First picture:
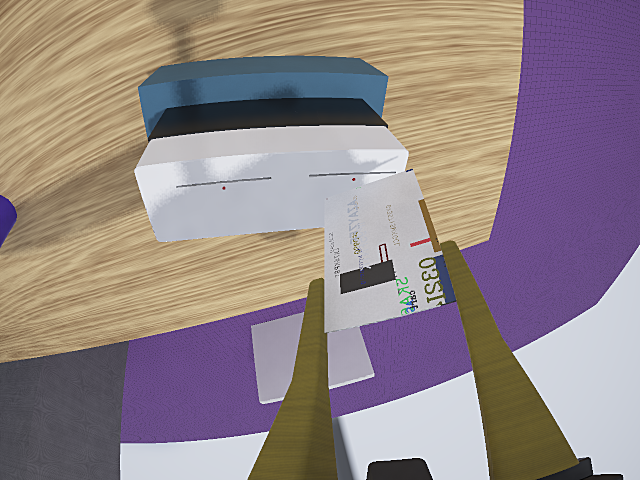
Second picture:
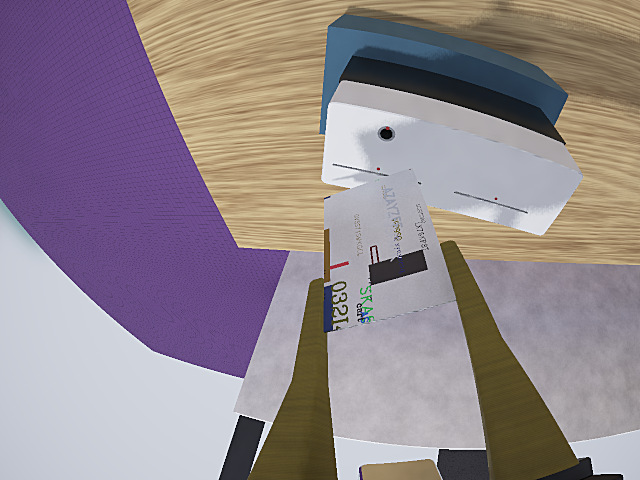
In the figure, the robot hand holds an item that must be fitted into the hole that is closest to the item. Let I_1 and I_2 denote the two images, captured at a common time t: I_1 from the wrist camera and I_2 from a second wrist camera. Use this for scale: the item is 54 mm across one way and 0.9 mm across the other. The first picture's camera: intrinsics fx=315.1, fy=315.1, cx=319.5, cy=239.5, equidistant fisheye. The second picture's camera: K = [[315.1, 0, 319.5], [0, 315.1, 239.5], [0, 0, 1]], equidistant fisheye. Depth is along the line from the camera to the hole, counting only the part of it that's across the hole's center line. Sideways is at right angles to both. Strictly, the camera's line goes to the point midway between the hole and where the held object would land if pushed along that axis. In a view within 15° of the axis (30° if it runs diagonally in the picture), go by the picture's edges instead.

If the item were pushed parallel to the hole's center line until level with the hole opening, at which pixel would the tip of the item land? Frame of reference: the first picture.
(362, 173)
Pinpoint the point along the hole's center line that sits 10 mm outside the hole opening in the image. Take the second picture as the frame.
(375, 183)
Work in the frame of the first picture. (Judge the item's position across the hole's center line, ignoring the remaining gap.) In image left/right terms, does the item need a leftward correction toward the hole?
Yes
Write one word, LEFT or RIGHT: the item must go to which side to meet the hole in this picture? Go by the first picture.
LEFT
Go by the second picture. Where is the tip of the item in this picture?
(367, 183)
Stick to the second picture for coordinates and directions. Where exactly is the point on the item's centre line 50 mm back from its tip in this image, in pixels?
(378, 248)
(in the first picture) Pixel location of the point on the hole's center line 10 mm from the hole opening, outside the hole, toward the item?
(359, 183)
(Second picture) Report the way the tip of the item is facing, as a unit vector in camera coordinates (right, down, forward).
[0.01, -0.73, 0.69]
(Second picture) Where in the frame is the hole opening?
(377, 173)
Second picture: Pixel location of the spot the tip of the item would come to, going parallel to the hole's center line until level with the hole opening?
(369, 171)
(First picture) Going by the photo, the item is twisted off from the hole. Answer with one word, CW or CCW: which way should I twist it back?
CW
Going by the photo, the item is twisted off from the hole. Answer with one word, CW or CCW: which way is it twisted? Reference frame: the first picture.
CCW
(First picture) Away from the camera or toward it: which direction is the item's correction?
Toward the camera.
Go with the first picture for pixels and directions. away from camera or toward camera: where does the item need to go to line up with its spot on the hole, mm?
toward camera, 2.7 mm
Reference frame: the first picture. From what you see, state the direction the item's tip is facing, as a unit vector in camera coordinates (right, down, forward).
[0.01, -0.73, 0.69]
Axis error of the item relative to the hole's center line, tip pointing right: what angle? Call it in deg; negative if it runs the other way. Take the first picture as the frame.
12
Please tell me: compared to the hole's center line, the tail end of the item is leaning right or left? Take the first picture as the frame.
Left
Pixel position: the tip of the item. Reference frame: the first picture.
(367, 183)
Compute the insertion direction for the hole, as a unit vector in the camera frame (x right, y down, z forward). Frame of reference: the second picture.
[0.22, -0.74, 0.64]
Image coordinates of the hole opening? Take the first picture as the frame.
(354, 173)
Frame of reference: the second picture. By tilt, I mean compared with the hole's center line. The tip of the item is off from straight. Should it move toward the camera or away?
toward
